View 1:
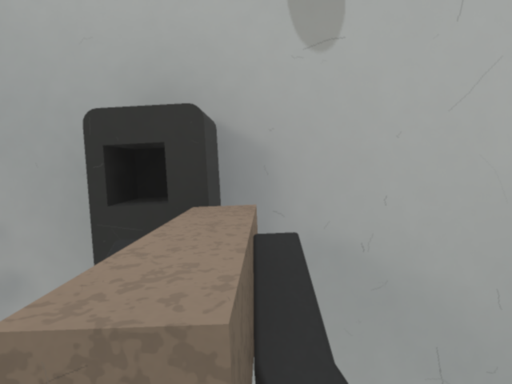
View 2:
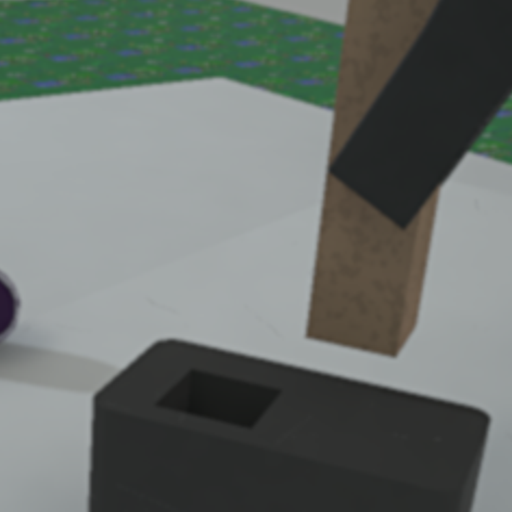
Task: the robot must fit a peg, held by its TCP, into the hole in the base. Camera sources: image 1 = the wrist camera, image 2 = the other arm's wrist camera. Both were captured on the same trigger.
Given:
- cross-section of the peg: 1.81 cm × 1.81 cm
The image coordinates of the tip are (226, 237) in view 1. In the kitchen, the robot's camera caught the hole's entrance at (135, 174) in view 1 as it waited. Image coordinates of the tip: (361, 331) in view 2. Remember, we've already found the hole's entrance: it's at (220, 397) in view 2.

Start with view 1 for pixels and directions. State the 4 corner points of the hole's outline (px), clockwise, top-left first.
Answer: (102, 145), (164, 141), (168, 203), (107, 206)
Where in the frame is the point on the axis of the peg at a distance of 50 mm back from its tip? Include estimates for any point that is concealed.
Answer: (194, 295)
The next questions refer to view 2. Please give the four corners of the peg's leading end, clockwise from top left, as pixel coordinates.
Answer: (330, 307), (416, 326), (395, 358), (305, 337)
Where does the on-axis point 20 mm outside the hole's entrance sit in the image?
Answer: (229, 296)
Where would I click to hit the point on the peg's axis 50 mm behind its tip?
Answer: (401, 72)
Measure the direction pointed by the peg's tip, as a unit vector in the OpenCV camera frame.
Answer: [-0.10, 0.87, 0.49]
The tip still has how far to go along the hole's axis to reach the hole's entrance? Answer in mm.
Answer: 7.8 mm
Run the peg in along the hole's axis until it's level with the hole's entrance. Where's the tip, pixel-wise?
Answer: (356, 367)
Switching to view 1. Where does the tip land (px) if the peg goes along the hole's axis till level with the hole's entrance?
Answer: (228, 232)
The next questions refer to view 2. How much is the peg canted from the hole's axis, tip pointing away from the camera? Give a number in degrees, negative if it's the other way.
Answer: 1
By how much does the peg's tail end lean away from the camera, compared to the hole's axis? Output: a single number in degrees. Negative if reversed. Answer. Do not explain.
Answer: -1
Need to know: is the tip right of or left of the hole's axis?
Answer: Right
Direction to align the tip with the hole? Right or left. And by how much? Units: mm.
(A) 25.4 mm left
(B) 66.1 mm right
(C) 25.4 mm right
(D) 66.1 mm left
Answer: A
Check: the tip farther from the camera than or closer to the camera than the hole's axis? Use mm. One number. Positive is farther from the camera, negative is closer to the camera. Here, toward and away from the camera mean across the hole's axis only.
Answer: 21.7
